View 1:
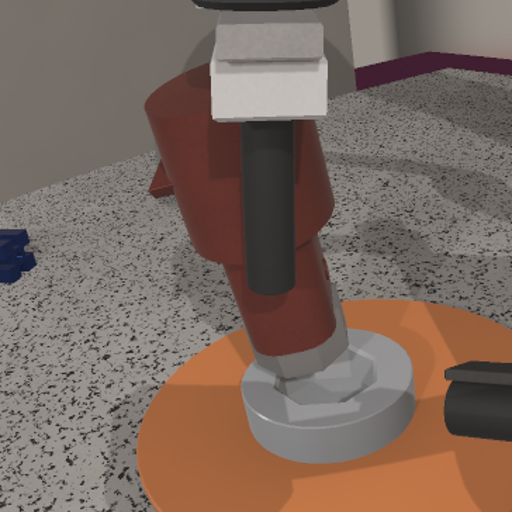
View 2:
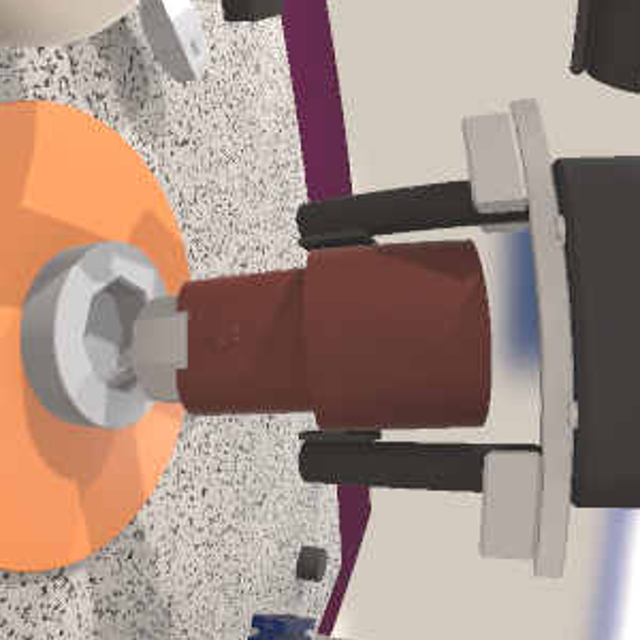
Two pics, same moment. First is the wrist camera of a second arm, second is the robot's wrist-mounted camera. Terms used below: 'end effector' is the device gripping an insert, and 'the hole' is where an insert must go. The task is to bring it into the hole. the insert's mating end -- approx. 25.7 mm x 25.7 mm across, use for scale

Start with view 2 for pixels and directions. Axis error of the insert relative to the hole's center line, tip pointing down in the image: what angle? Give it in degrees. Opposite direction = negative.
5
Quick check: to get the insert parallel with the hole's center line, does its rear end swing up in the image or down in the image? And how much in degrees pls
down, 5°
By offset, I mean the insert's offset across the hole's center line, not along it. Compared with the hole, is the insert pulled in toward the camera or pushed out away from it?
Pushed out
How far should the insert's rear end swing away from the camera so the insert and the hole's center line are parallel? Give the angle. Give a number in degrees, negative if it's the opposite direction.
-7
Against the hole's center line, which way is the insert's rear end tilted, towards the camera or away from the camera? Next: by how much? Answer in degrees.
away, 7°
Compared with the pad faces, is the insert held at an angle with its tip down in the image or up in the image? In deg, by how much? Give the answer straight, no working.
down, 2°
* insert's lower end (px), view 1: (303, 346)
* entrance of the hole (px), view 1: (326, 372)
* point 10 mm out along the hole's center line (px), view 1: (321, 342)
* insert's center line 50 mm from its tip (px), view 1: (253, 188)
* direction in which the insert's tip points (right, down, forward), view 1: [0.18, 0.82, 0.54]
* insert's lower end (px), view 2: (155, 352)
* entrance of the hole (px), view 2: (122, 335)
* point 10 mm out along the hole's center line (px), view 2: (154, 334)
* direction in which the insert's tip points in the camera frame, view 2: [-0.96, 0.04, 0.28]
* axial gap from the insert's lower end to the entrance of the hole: 7.4 mm
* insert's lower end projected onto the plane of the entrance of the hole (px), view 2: (133, 352)
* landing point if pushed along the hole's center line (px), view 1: (307, 368)
